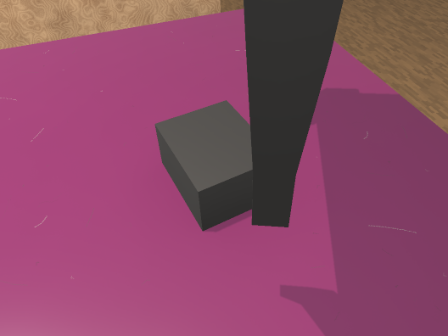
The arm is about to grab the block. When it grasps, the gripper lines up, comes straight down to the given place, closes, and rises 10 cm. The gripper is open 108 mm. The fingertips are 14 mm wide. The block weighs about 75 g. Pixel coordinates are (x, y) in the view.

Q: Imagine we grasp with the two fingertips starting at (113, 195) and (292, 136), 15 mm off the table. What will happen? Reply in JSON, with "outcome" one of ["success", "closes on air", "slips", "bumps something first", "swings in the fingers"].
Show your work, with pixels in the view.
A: Way in: clear.
The fingers overlap it by 16 mm from their tips.
Width at the pads: 46 mm
Once gripped, the pads press on it head-on.
Weight: about 75 g
Center of mass: (215, 160), 1 mm horizontally from the middle of where it's gripped
The pads can hold that.
Answer: {"outcome": "success"}
